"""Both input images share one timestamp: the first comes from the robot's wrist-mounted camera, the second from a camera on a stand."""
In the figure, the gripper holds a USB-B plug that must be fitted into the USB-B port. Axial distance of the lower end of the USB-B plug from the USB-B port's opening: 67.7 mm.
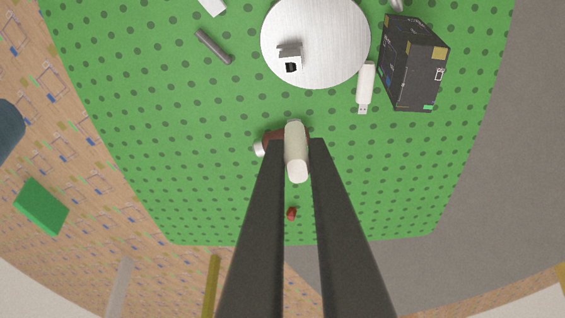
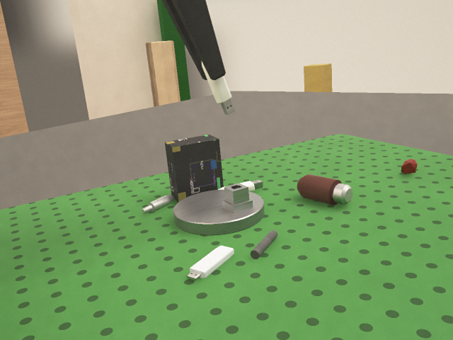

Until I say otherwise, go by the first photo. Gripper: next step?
Tilt the USB-B plug's back end 17.3° further from the camera, pivoting on its tip. Turn it 3.3° clockwise, as seen from its back end. Shift the USB-B plug 2.3 mm to the left and 0.7 mm nearer to the camera. Then push it straight in.
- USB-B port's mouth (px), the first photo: (291, 67)
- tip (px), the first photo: (295, 125)
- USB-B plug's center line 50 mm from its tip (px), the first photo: (297, 170)
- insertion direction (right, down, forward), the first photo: [0.02, -0.70, 0.71]
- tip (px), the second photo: (229, 112)
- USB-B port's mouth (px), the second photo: (236, 187)
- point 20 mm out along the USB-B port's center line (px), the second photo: (234, 165)
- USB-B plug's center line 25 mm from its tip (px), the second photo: (218, 86)
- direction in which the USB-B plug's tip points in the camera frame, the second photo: [0.36, 0.86, 0.36]
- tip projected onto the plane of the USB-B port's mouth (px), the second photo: (235, 186)
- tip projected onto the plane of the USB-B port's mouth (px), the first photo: (294, 68)
